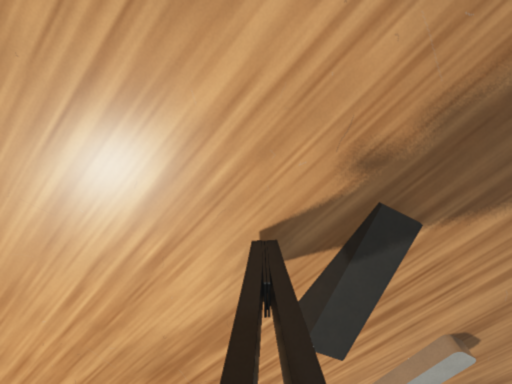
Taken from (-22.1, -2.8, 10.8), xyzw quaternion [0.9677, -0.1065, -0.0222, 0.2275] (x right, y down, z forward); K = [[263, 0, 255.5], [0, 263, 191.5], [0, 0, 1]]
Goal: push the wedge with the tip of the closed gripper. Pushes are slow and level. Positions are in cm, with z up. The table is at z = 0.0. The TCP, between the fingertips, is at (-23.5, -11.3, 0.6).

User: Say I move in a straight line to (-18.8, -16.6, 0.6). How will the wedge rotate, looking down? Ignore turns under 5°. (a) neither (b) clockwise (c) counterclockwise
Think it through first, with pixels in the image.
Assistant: The push goes from (264, 256) to (364, 313).
In the image, it goes mostly right.
The center of mass is at (345, 292). Projected to the push's height, it's at (343, 288).
The push's line passes below the center of mass.
Pushing right, below the center of mass, turns it counterclockwise.
Answer: c

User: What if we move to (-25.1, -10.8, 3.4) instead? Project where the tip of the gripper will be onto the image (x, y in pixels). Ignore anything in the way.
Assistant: (224, 301)

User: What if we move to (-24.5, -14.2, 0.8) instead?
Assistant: (258, 303)
